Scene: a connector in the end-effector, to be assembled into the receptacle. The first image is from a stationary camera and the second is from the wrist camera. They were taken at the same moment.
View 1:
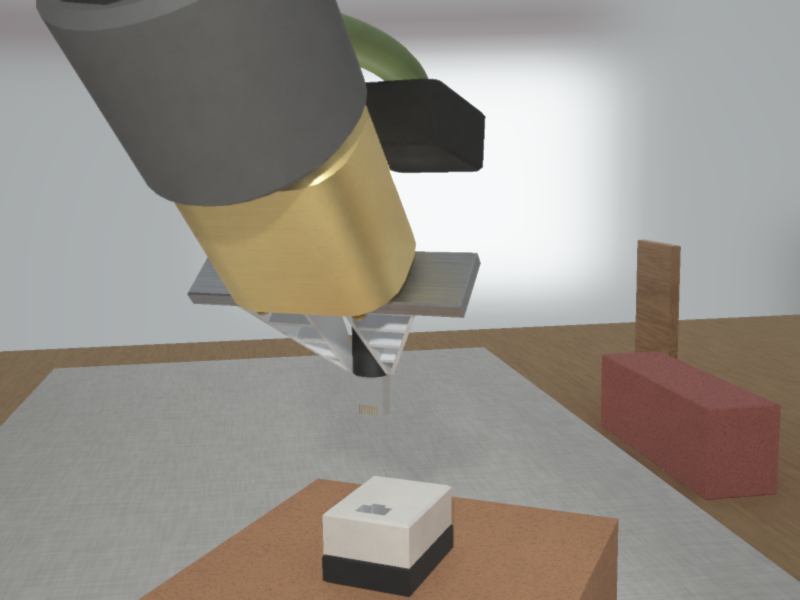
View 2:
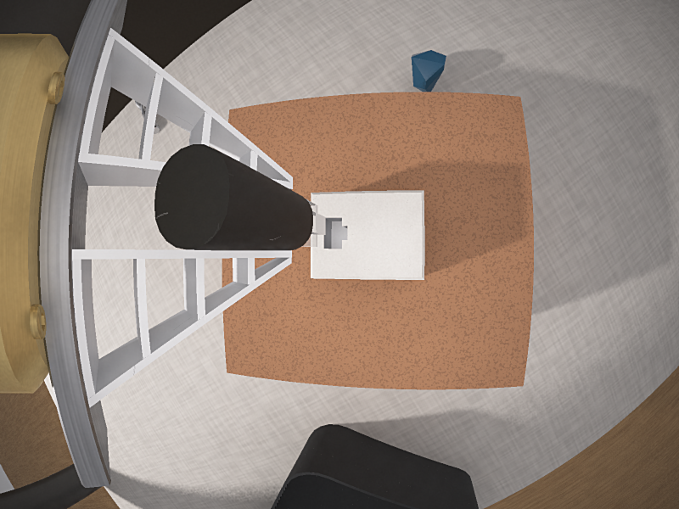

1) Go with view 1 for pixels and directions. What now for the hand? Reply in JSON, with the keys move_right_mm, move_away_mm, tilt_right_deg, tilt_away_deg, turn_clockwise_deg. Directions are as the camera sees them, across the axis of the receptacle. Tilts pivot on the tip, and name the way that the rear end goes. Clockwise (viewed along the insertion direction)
{"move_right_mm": -0.2, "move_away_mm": 0.1, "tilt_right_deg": 0, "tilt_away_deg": 0, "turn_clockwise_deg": 0}
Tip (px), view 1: [372, 413]
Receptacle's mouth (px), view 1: [373, 509]
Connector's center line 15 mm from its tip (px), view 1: [371, 373]
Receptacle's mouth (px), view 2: [332, 233]
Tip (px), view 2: [306, 226]
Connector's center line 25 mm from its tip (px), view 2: [273, 217]
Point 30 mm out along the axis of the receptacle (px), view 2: [312, 227]
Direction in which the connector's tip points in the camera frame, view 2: [0.18, -0.01, 0.98]
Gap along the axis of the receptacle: 36.8 mm
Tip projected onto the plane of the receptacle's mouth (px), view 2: [332, 233]
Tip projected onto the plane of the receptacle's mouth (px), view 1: [374, 510]
